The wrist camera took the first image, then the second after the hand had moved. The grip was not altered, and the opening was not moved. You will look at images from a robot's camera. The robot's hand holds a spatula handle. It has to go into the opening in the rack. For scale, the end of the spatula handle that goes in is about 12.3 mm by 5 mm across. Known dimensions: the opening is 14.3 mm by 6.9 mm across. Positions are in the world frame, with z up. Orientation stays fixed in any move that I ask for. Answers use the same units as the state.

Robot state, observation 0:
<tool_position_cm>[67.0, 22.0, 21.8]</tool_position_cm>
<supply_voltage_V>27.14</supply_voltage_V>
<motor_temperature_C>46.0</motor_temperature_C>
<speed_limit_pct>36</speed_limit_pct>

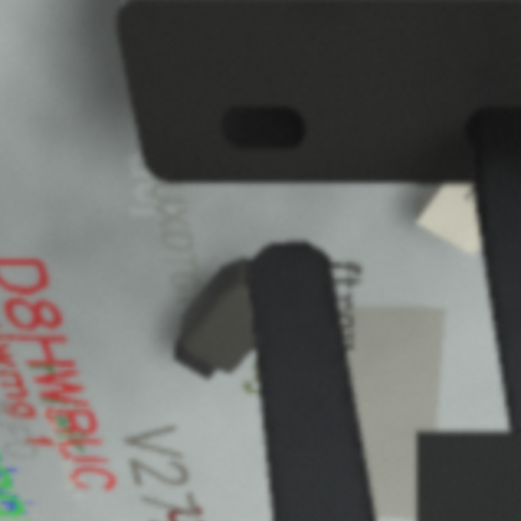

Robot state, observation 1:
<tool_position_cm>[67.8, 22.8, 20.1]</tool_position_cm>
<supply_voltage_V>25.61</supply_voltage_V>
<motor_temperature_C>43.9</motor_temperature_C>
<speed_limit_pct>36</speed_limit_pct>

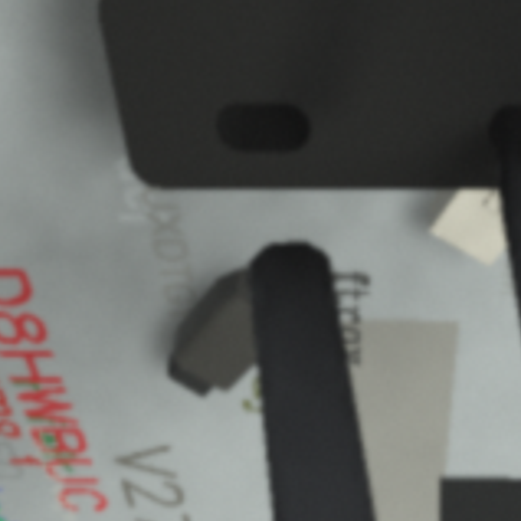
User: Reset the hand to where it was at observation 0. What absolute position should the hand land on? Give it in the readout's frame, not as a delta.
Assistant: [67.0, 22.0, 21.8]
